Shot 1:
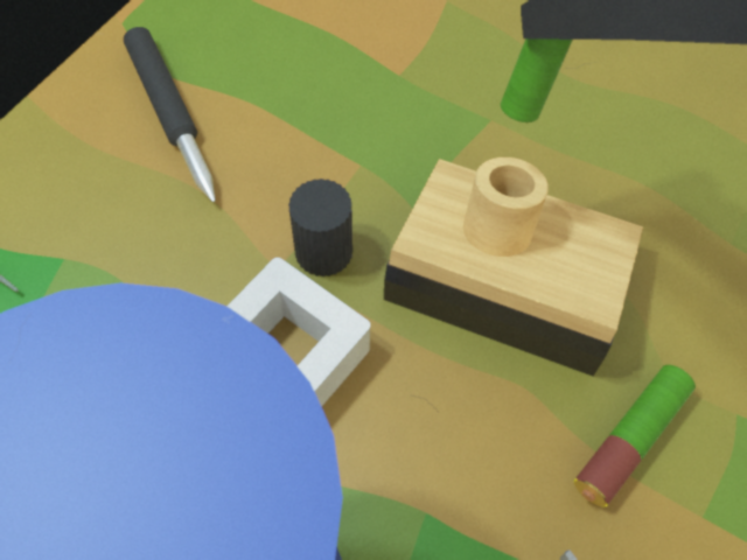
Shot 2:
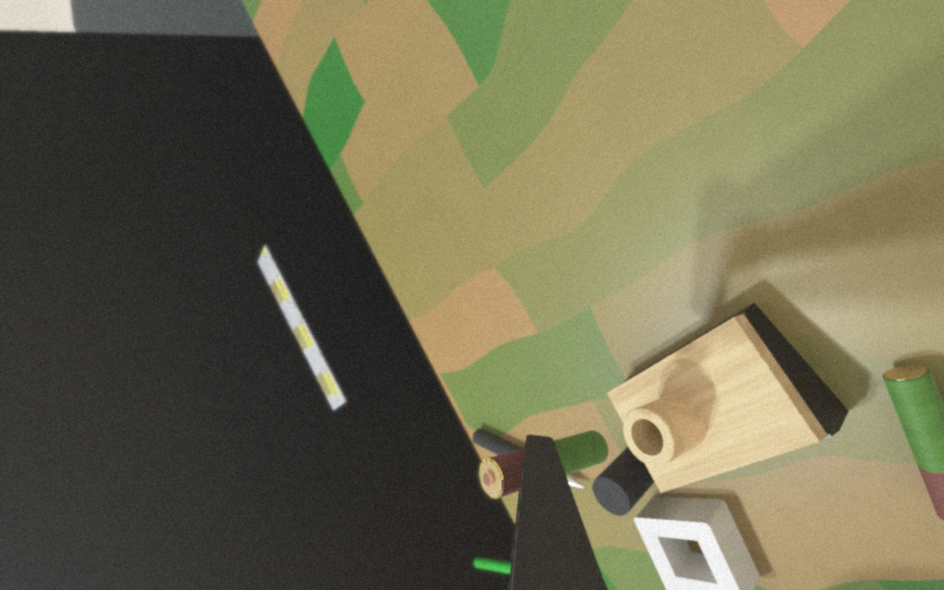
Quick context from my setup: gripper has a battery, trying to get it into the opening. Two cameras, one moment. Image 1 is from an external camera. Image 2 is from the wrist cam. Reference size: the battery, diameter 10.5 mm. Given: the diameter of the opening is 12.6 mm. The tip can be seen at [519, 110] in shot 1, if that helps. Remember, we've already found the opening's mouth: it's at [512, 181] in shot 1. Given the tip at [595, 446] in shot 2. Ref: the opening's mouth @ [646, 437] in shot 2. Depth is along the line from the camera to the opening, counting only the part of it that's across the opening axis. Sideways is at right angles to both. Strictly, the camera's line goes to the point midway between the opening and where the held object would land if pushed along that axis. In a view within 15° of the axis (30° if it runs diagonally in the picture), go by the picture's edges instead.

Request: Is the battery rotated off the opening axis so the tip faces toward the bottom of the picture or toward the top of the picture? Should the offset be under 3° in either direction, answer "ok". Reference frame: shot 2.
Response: down
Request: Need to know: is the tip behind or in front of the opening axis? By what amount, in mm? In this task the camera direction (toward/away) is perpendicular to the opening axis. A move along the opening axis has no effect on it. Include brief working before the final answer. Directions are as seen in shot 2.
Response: Shot 2: tip at [595, 446], opening at [646, 437]
Shot 1: tip at [519, 110], opening at [512, 181]
Let g be the gap along the axis, d the offset away from shot 2's camera, and s the offset downward in shot 2
s ≈ -4.0 mm
In shot 2 it looks 15.7 mm out along the axis: 0.66 g + 0.75 d + 0.01 s = 15.7
In shot 1 it looks -3.3 mm across the axis (right is positive): -1.0 d - 0.08 s = -3.3
Solving: g = 19.7 mm, d = 3.6 mm
Answer: 3.6 mm behind
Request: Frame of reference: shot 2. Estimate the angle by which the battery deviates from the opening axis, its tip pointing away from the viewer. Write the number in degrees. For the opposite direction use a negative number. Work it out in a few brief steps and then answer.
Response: Tip at [595, 446]
30 mm back along its center line: [528, 467]
If it were straight, that would be at [526, 478]
The difference has a component of 5.7 px toward the viewer
At about 2.0 px/mm, that's 5.7 / 2.0 = 2.8 mm
Its back end leans asin(2.8 / 30) = 5° that way, so its tip points away from the viewer
Answer: 5
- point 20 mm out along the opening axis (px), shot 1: [529, 122]
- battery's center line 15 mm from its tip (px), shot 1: [539, 61]
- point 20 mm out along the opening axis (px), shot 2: [608, 455]
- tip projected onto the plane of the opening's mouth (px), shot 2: [633, 429]
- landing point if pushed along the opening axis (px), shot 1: [503, 167]
